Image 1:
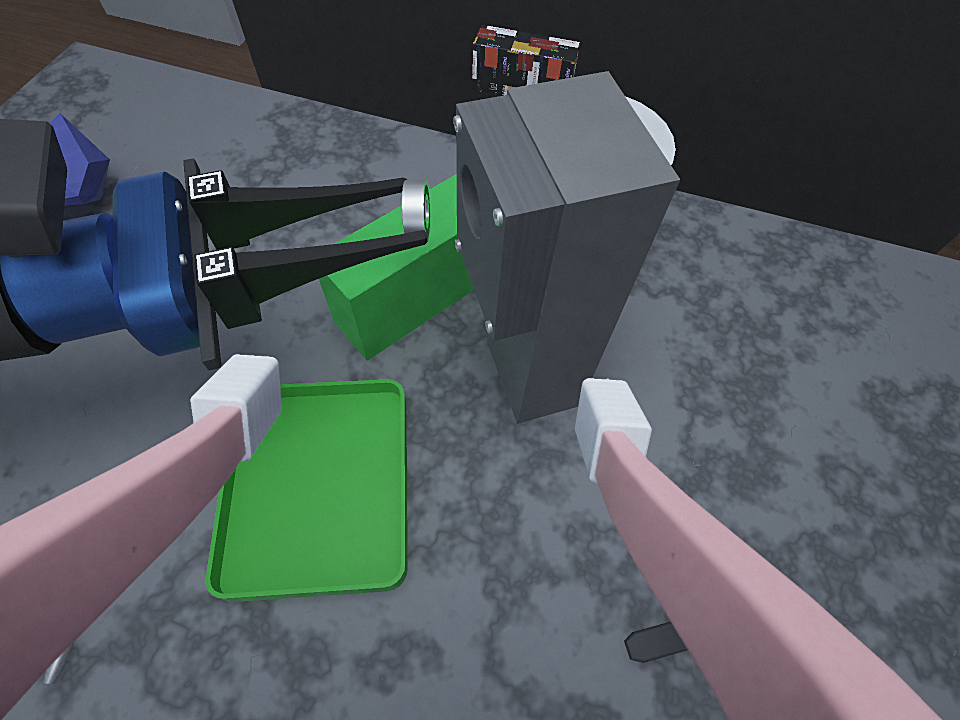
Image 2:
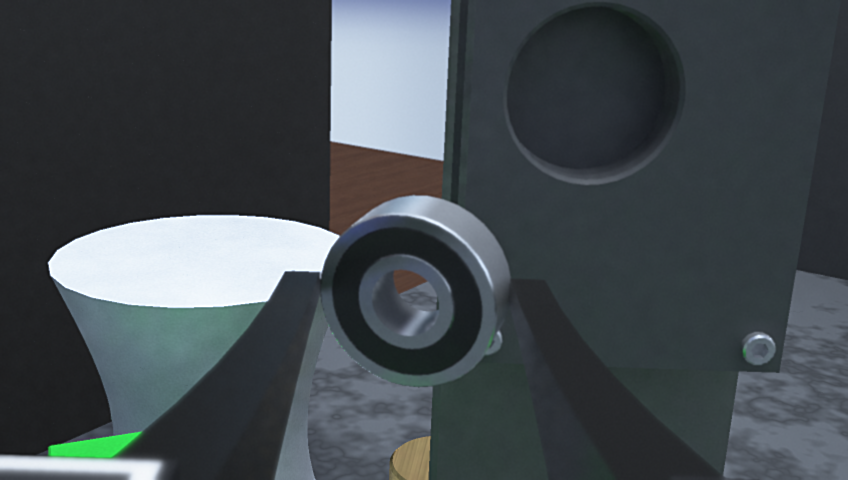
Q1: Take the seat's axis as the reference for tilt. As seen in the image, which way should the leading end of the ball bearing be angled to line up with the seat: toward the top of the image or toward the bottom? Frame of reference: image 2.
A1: bottom
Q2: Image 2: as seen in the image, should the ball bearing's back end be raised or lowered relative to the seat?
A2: it should be raised.
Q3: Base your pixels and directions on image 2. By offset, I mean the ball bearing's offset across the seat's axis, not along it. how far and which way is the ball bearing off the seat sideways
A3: 31.5 mm left
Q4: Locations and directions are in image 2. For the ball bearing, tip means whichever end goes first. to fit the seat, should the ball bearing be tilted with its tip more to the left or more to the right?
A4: left
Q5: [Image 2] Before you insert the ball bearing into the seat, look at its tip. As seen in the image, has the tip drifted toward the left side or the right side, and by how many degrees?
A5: The right side, 18.7 degrees
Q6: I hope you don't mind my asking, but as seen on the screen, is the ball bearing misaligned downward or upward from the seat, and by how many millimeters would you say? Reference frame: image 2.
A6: Downward, 31.4 mm
